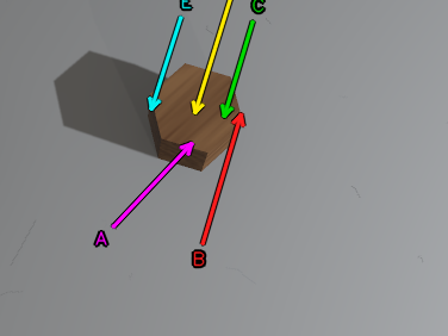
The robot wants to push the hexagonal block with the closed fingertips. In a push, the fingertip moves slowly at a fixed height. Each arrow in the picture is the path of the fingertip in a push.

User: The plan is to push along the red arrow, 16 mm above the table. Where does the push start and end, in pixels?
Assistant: From (202, 243) to (241, 114)

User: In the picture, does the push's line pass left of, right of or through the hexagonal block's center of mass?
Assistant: Right of it

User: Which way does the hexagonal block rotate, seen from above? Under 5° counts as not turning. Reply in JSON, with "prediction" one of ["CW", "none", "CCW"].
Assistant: {"prediction": "CCW"}
